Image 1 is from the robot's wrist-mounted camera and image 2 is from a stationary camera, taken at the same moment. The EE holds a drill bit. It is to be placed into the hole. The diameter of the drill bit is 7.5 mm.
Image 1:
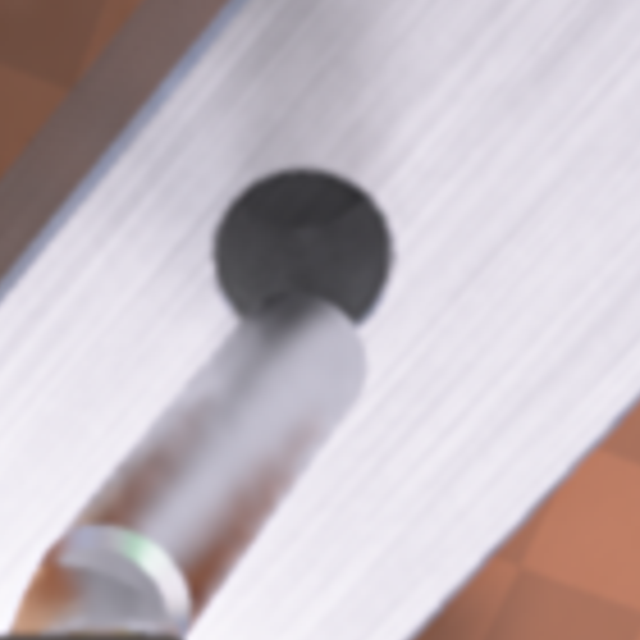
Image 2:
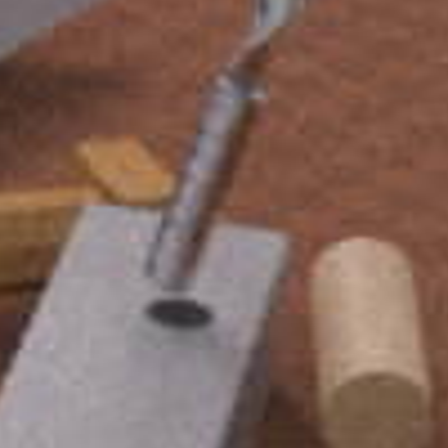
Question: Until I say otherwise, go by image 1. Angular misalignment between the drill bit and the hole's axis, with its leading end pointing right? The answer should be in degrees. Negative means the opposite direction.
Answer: 17
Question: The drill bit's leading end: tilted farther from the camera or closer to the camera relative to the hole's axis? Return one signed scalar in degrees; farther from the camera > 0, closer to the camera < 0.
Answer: 1
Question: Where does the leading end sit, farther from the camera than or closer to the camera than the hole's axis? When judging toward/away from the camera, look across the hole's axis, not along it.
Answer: Farther
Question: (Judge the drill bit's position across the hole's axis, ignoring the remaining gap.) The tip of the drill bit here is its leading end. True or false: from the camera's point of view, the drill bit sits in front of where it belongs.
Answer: False
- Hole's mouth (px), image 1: (302, 258)
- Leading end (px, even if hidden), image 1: (303, 355)
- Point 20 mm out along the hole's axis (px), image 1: (305, 415)
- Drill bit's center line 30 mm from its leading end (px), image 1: (107, 606)
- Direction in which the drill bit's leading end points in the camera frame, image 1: [0.30, -0.51, 0.80]
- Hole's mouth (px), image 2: (179, 313)
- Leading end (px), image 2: (165, 283)
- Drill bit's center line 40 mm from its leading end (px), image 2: (269, 20)
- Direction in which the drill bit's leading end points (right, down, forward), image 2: [-0.36, 0.93, 0.08]
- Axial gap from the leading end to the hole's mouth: 2.4 mm
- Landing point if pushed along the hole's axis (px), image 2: (163, 299)
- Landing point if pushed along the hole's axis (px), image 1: (302, 337)
